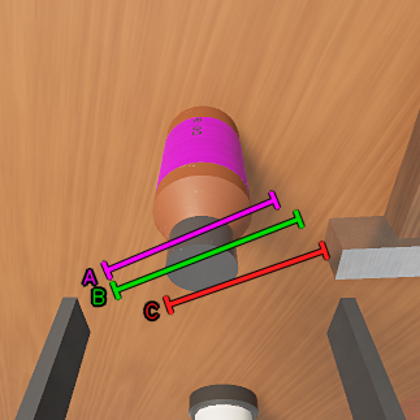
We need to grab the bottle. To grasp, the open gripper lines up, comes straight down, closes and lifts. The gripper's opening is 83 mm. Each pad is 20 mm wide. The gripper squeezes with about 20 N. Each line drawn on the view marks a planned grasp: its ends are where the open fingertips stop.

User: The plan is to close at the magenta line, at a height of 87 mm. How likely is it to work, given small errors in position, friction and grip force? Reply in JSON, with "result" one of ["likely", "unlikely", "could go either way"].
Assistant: {"result": "likely"}
